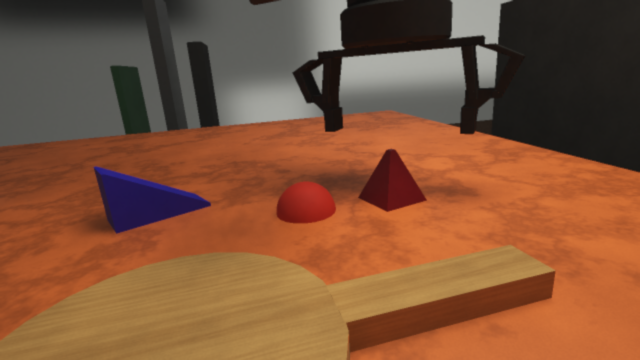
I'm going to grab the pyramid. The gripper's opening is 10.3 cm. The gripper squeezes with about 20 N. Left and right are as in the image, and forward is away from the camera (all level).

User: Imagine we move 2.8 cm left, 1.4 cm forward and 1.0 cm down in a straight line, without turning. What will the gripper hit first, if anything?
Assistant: Nothing
